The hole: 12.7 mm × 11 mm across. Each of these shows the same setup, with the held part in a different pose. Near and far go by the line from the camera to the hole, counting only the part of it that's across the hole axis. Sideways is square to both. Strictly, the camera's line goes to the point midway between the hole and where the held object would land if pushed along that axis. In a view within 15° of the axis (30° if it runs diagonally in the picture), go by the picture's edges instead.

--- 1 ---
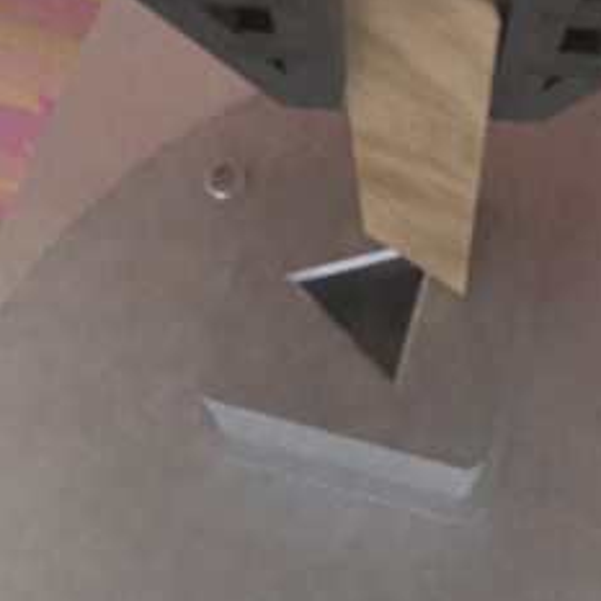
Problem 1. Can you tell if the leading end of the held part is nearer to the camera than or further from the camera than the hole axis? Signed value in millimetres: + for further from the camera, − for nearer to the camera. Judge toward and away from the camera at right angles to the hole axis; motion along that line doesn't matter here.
+6.0
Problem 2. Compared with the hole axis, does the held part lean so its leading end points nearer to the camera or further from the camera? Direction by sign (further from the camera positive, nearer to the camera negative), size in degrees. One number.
+1
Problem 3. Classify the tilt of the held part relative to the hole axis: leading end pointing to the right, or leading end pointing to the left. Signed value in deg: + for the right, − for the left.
+1
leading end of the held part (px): [432, 236]
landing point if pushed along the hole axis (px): [432, 237]

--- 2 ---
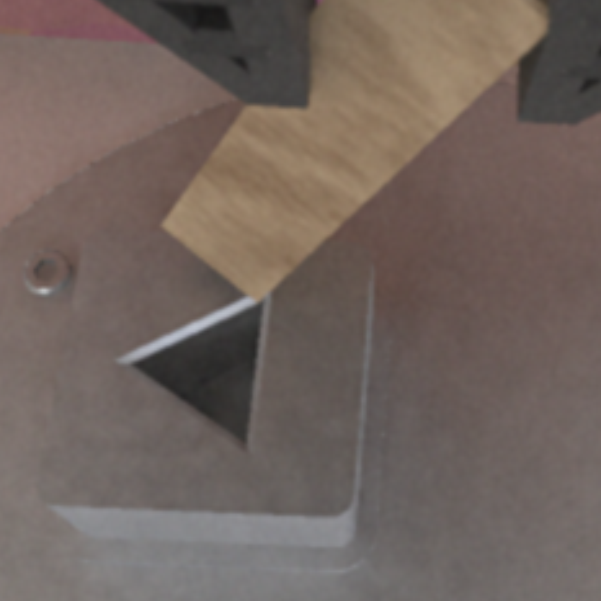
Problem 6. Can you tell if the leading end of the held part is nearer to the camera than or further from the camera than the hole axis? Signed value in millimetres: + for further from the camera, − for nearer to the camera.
+9.4
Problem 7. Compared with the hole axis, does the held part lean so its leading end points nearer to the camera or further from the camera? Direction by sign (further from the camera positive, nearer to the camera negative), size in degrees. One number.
+9
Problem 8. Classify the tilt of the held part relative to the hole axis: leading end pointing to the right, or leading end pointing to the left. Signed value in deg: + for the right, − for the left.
-18
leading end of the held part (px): [229, 239]
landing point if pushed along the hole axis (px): [232, 250]

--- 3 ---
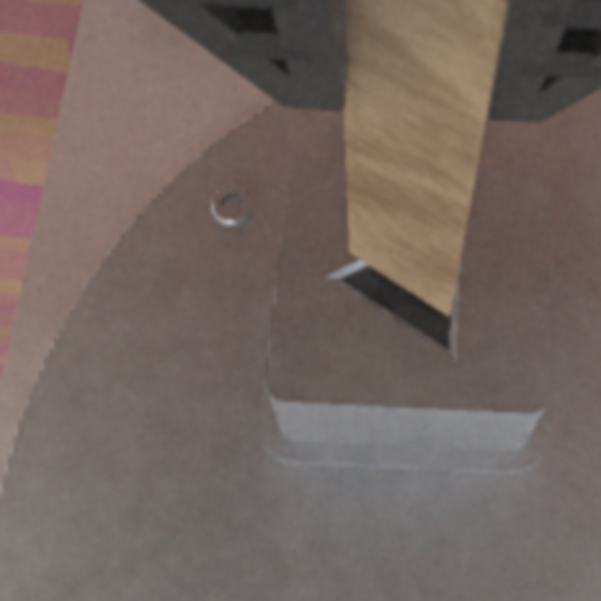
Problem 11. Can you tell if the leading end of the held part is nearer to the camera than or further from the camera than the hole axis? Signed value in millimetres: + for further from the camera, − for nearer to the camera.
0.0
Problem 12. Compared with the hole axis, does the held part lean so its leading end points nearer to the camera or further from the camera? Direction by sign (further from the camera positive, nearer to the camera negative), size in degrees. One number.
0
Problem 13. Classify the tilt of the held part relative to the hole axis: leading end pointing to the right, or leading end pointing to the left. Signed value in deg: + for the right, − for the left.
0
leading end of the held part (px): [418, 257]
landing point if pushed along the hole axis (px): [415, 281]
